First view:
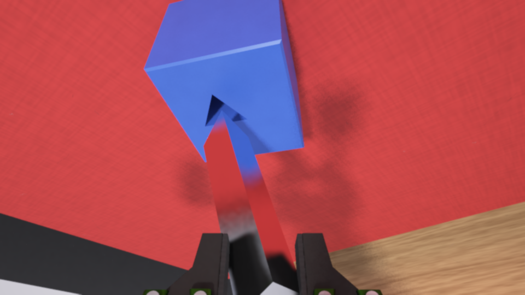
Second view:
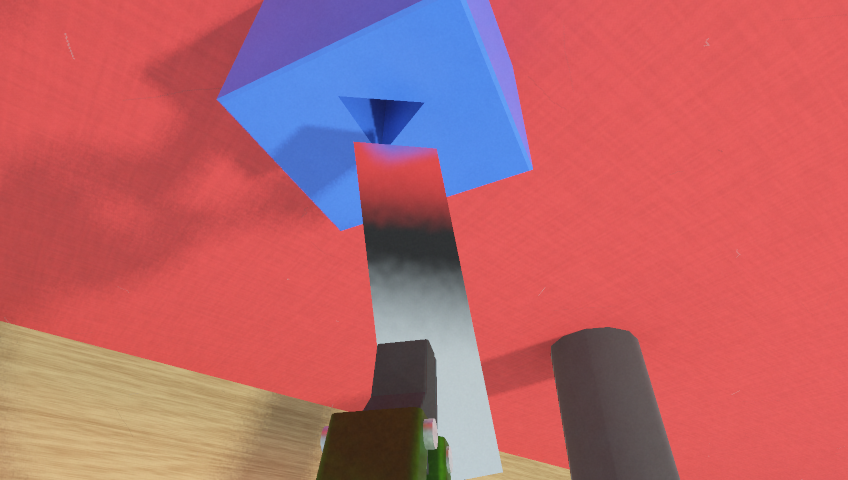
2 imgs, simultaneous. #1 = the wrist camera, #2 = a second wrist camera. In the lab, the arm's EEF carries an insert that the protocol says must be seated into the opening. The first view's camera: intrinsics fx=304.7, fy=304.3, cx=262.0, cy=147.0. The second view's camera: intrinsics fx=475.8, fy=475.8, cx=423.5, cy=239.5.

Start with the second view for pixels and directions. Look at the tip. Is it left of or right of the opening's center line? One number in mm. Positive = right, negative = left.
3.7

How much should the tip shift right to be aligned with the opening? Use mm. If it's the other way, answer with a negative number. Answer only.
-3.7

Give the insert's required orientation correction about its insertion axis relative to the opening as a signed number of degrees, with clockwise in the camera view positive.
-13°

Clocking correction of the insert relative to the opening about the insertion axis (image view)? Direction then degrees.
CCW 13 deg

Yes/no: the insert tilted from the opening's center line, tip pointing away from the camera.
no

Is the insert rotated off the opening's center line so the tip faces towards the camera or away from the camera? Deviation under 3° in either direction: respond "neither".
towards

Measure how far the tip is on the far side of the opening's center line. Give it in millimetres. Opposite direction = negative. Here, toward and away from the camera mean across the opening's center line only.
2.1

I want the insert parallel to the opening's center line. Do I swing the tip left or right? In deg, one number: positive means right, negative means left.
11

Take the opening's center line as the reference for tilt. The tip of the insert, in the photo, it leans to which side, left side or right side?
left
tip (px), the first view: (224, 131)
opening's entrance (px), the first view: (221, 114)
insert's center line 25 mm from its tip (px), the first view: (234, 165)
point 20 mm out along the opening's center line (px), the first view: (218, 141)
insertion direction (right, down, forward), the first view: [0.00, -0.78, 0.63]
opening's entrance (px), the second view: (381, 119)
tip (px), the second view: (389, 160)
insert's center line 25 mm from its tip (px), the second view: (401, 234)
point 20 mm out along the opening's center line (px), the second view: (376, 162)
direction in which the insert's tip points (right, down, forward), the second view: [-0.16, -0.89, 0.42]
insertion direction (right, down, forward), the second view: [0.01, -0.78, 0.63]
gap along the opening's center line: 15.9 mm
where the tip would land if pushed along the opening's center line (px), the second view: (392, 126)
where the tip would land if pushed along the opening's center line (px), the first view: (226, 110)
